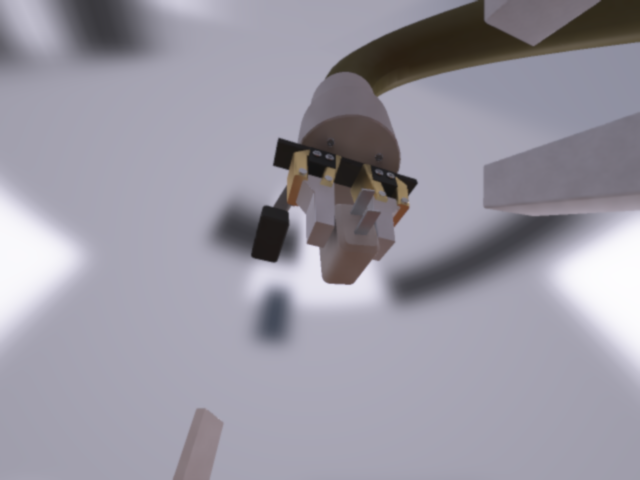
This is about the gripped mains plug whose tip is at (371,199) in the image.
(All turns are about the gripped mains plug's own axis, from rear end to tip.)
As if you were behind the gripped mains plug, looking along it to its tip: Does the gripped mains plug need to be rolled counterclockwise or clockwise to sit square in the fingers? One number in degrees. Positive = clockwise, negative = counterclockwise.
-8
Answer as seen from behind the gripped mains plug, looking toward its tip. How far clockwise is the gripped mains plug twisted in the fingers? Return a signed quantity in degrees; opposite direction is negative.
8
